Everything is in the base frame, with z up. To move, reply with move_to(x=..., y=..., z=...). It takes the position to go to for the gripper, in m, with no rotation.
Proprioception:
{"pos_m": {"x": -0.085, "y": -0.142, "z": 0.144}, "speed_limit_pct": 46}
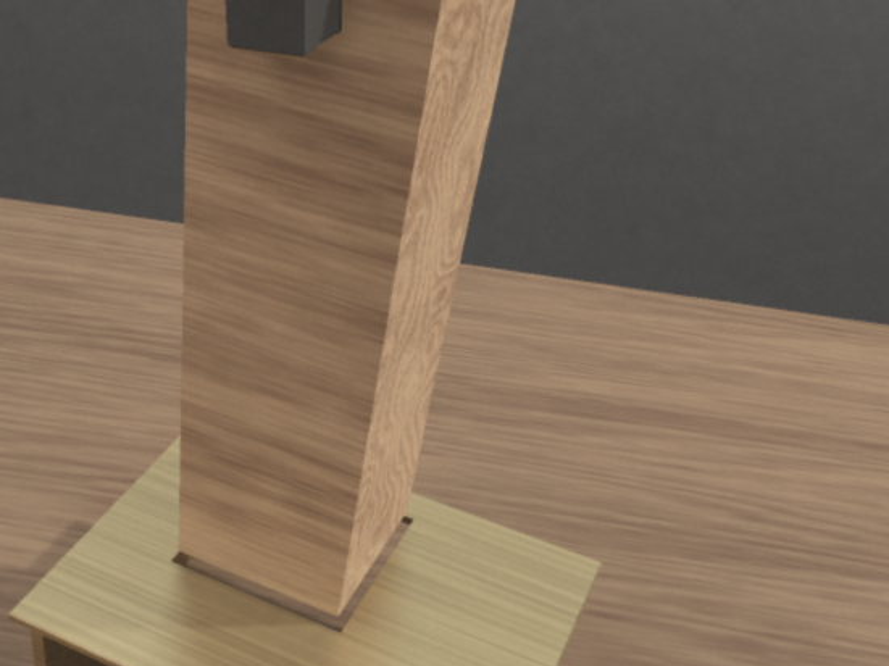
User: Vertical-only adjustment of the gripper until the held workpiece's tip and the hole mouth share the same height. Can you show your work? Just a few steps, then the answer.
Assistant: Now at {"x": -0.085, "y": -0.142, "z": 0.144}
Move by {"x": 0.000, "y": 0.000, "z": -0.002}
x: -0.085 + 0.000 = -0.085
y: -0.142 + 0.000 = -0.142
z: 0.144 - 0.002 = 0.142
Final answer: move_to(x=-0.085, y=-0.142, z=0.142)

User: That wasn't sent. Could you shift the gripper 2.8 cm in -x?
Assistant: move_to(x=-0.113, y=-0.142, z=0.144)
